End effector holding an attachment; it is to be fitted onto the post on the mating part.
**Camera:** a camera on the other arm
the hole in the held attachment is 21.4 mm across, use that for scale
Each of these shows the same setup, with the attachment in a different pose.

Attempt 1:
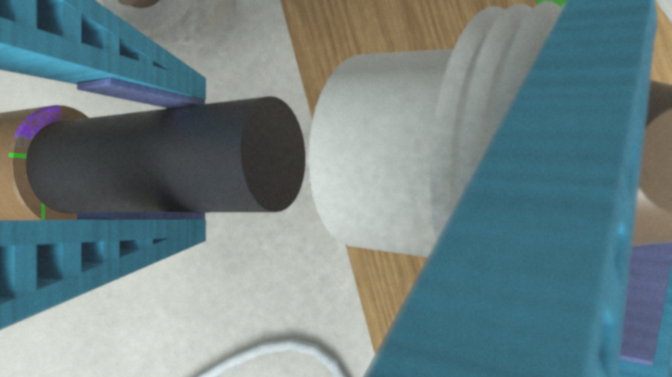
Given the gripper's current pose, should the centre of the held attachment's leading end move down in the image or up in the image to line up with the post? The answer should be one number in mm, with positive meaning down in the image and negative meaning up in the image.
-0.5

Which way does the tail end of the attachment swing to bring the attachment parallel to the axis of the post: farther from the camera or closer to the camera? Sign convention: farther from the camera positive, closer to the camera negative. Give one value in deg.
5

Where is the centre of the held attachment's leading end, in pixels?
(362, 152)

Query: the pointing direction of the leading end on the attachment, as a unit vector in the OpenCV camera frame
[-0.80, -0.10, 0.59]

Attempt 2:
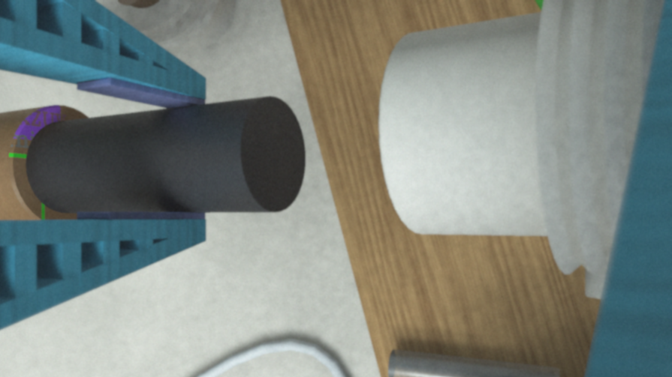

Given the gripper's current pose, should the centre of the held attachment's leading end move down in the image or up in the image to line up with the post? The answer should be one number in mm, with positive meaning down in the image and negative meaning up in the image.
1.7

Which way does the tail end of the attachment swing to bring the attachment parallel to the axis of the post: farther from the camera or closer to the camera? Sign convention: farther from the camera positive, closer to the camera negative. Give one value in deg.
0

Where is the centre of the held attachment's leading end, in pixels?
(420, 134)

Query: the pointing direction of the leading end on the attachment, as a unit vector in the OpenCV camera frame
[-0.84, 0.00, 0.54]

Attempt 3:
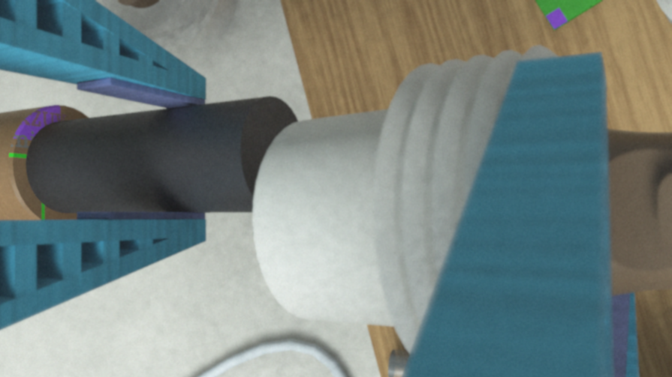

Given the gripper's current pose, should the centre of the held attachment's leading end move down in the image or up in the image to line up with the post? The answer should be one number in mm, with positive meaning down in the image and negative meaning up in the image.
-11.5

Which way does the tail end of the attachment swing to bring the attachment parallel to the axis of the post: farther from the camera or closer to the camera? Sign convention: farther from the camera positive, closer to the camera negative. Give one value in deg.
3

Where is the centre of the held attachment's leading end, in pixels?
(313, 219)

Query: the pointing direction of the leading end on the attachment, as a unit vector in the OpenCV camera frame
[-0.82, 0.02, 0.58]

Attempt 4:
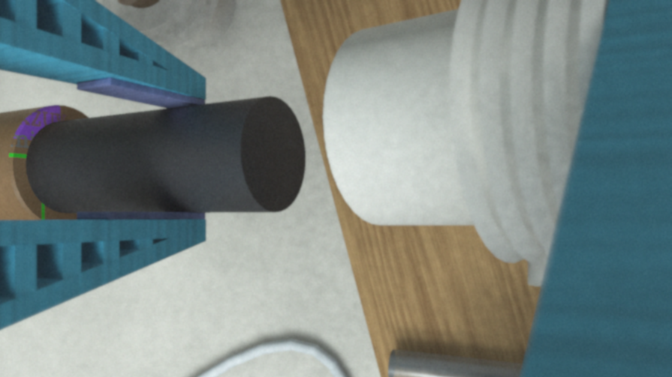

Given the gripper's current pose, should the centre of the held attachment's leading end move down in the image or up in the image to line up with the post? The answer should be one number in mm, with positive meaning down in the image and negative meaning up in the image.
3.3

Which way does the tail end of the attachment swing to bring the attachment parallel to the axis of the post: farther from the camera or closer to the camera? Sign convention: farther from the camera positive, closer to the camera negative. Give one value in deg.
5

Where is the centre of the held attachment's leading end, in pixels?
(378, 128)

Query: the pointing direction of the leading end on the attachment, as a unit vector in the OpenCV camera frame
[-0.79, 0.01, 0.62]

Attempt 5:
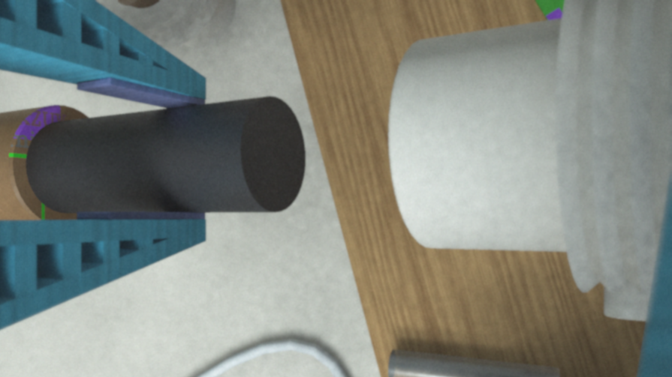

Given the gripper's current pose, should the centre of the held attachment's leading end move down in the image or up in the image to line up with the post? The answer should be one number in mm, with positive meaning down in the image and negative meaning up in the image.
0.0

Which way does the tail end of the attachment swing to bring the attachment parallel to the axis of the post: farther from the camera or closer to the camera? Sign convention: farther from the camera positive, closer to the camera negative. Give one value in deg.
0

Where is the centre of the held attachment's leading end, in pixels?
(430, 145)

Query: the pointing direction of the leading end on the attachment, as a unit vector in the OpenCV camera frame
[-0.84, 0.00, 0.54]
